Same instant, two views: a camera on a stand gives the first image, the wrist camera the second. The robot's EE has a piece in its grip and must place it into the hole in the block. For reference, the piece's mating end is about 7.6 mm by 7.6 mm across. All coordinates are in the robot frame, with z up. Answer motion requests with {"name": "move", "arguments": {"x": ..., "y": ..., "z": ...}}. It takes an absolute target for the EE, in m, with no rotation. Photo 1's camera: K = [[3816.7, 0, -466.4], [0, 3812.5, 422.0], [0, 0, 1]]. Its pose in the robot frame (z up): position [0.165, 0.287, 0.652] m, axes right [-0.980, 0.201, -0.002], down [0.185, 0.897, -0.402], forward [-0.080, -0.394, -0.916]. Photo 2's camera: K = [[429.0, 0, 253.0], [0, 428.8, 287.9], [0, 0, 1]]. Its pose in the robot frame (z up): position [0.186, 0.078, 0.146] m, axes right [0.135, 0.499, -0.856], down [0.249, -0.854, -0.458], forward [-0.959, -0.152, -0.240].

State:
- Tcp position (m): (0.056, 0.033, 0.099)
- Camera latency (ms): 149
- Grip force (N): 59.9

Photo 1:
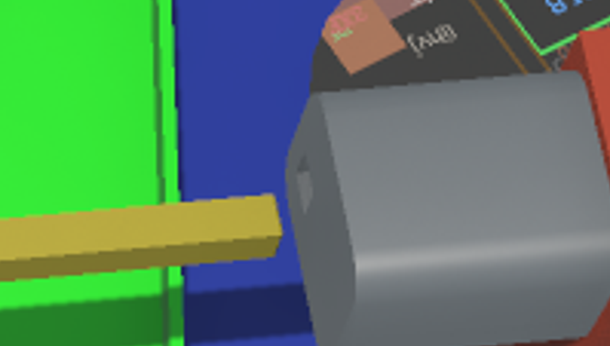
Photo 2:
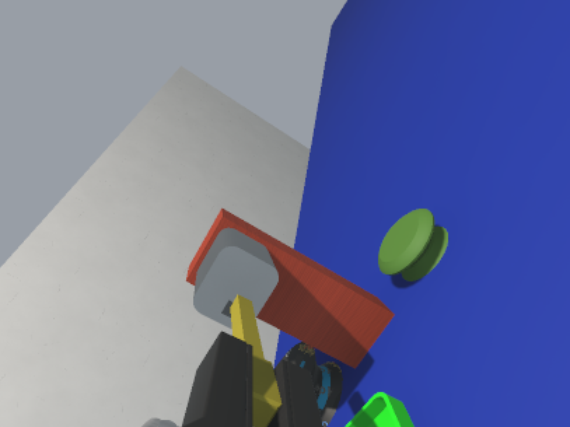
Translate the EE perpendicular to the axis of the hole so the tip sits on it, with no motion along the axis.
{"name": "move", "arguments": {"x": 0.055, "y": 0.026, "z": 0.100}}
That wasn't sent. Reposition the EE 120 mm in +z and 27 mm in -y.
{"name": "move", "arguments": {"x": 0.056, "y": 0.006, "z": 0.219}}
